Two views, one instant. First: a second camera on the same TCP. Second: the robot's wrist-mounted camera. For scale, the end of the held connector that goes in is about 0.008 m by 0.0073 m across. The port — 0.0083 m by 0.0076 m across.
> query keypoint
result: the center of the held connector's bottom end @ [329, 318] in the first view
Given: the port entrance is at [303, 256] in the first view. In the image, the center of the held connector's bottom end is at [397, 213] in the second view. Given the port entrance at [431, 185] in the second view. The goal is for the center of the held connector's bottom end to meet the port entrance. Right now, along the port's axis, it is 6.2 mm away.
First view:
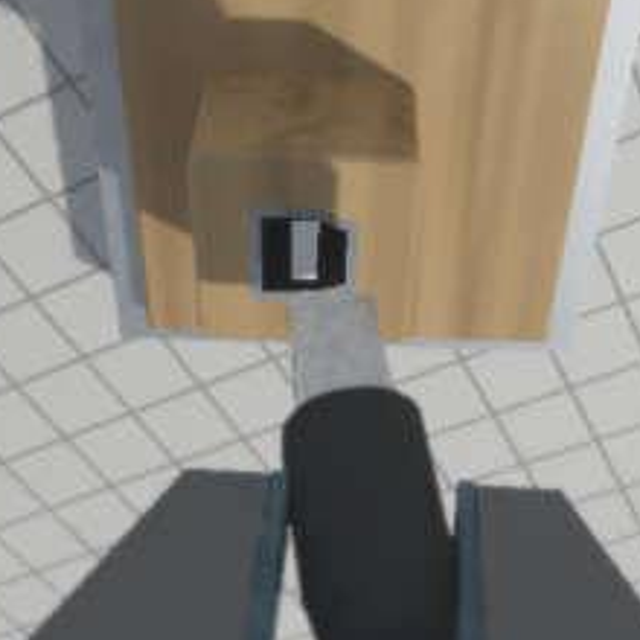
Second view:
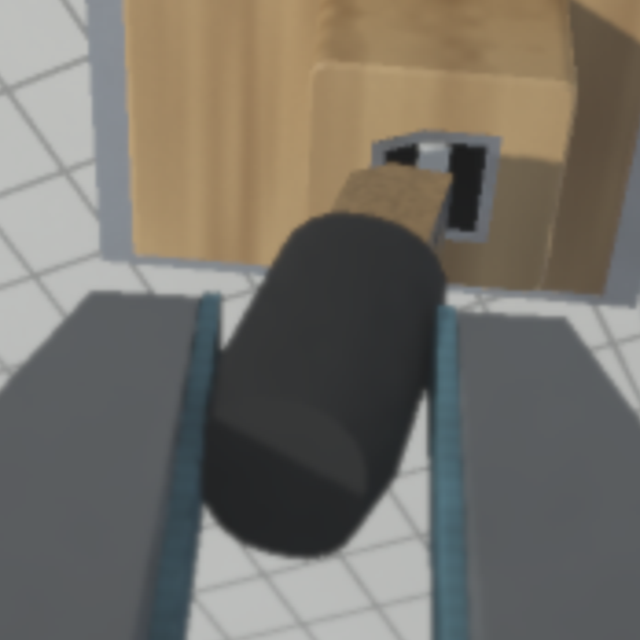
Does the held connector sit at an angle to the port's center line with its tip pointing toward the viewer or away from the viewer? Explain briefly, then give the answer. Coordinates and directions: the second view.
Tip at [397, 213]
30 mm back along its center line: [287, 466]
If it were straight, that would be at [375, 550]
The difference has a component of 65.6 px toward the viewer
At about 12.15 px/mm, that's 65.6 / 12.15 = 5.4 mm
Its back end leans asin(5.4 / 30) = 10° that way, so its tip points away from the viewer
Answer: away

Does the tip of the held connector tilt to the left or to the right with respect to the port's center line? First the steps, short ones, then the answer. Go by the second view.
Tip at [397, 213]
30 mm back along its center line: [287, 466]
If it were straight, that would be at [375, 550]
The difference has a component of 90.2 px to the left
At about 18.33 px/mm, that's 90.2 / 18.33 = 4.9 mm
Its back end leans asin(4.9 / 30) = 9° that way, so its tip points to the right
Answer: right
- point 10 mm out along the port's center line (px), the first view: [298, 327]
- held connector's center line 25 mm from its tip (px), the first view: [377, 577]
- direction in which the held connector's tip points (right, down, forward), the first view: [-0.17, -0.77, 0.61]
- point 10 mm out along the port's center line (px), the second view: [428, 271]
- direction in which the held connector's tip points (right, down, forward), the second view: [0.23, -0.41, 0.88]
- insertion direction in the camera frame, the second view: [0.07, -0.58, 0.81]
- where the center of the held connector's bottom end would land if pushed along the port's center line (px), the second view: [401, 161]
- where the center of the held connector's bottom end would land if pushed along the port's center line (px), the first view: [331, 275]

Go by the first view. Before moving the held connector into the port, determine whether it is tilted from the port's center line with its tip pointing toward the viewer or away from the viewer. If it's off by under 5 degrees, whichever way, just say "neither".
toward

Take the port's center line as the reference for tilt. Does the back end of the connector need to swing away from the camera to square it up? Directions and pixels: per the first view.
No
